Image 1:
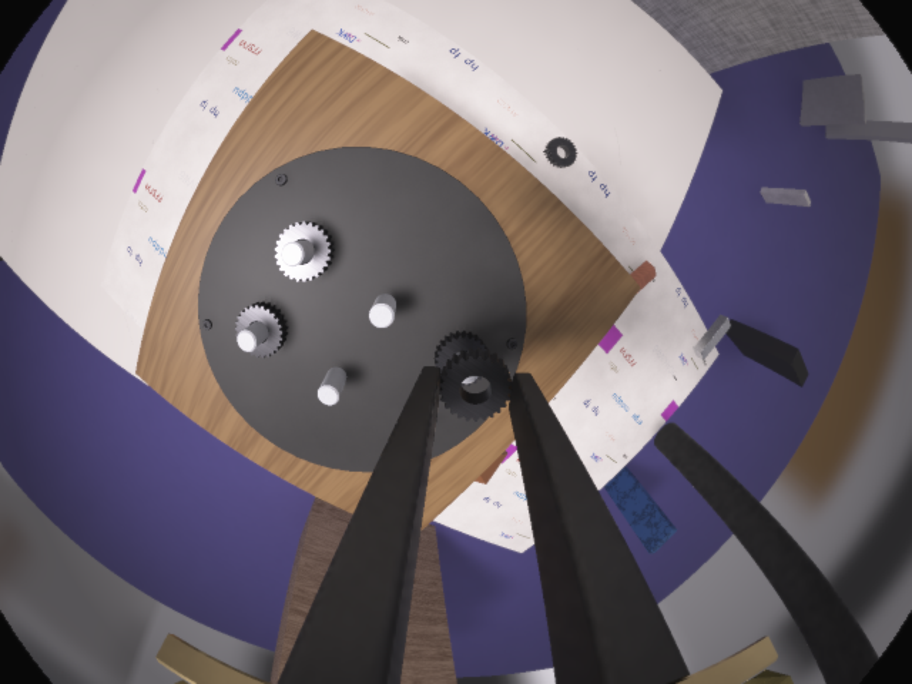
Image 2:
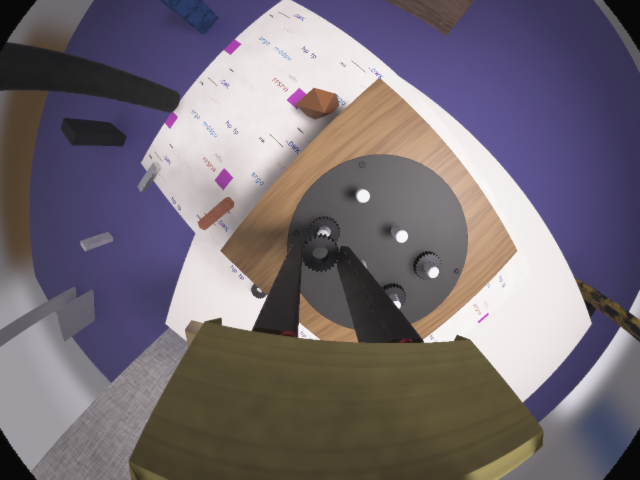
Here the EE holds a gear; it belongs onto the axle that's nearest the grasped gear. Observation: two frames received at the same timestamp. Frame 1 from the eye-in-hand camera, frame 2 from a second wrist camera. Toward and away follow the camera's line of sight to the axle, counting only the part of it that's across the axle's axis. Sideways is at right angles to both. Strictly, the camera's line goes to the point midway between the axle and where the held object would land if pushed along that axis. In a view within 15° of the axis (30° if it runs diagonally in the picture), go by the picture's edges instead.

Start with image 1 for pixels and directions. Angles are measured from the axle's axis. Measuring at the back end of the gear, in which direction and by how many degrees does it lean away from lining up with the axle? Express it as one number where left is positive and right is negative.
+9°
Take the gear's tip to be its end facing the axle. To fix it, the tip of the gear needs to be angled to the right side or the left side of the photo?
It needs to be angled to the left side.
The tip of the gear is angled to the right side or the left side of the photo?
It is angled to the right side.
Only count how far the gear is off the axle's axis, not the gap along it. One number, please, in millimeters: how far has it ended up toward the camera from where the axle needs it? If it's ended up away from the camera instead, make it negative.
+6.3 mm
